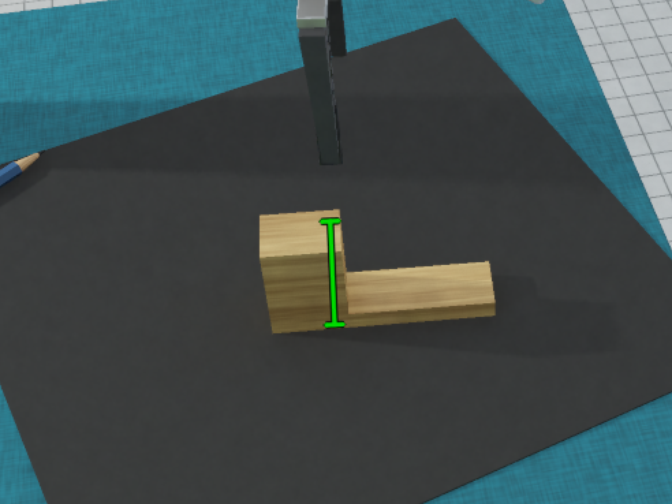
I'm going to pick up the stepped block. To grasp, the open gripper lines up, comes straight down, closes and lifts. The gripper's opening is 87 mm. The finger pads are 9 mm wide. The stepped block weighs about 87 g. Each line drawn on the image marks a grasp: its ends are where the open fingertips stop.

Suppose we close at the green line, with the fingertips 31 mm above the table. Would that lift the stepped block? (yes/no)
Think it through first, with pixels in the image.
Open fingertips: (330, 221) and (334, 324)
Way in: clear.
The fingers overlap it by 35 mm from their tips.
Width at the pads: 34 mm
Once gripped, the pads press on it head-on.
Weight: about 87 g
Center of mass: (335, 278), 2 mm horizontally from the middle of where it's gripped
The pads can hold that.
Answer: yes
